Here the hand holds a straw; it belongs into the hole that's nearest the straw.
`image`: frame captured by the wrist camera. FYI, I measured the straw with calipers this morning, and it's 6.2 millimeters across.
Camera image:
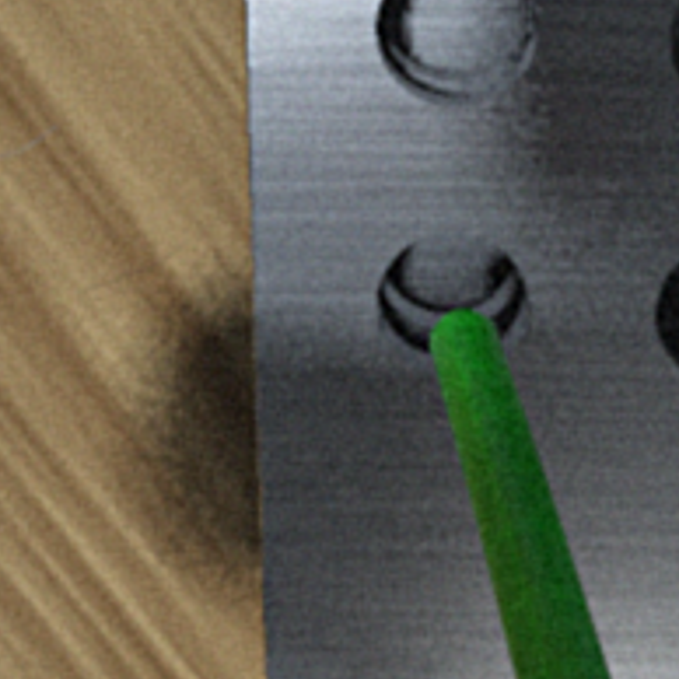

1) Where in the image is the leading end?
x=463, y=340
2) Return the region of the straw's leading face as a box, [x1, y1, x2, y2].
[430, 309, 497, 370]
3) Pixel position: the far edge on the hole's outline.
x=460, y=377
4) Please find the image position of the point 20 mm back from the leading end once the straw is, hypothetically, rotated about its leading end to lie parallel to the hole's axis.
x=472, y=417
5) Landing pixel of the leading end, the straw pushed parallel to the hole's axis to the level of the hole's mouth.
x=455, y=270
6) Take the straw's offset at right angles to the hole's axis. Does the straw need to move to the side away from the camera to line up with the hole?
Yes
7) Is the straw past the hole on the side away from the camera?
No
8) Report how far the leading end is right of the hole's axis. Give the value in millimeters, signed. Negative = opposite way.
+1
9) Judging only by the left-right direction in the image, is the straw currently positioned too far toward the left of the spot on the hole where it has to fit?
No
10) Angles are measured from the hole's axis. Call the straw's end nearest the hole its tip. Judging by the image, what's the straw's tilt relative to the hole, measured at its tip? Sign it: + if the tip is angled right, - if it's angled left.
-4.8°
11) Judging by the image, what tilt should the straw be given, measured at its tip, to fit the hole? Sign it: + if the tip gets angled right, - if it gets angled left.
4.8°
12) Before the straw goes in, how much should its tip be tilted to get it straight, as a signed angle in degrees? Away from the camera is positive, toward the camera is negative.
+9.0°
